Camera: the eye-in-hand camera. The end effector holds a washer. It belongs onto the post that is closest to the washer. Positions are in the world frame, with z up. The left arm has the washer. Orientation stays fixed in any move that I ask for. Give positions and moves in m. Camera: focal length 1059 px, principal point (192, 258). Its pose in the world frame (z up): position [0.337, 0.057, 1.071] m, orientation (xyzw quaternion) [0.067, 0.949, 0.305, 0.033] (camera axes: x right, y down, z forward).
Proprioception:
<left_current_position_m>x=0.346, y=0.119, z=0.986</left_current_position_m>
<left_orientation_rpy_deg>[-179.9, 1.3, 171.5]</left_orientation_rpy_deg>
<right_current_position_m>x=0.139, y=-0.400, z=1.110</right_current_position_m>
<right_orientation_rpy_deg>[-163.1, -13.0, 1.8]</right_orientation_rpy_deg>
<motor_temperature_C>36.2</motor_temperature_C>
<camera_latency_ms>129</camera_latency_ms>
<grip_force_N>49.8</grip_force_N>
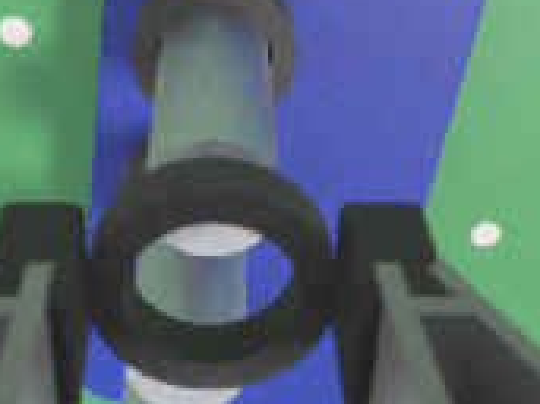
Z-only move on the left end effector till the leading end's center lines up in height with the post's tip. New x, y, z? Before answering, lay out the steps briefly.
Now at x=0.346, y=0.119, z=0.986
Move by x=0.000, y=0.000, z=-0.018
x: 0.346 + 0.000 = 0.346
y: 0.119 + 0.000 = 0.119
z: 0.986 - 0.018 = 0.968
Final answer: x=0.346, y=0.119, z=0.968
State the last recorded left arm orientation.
[-179.9, 1.3, 171.5]
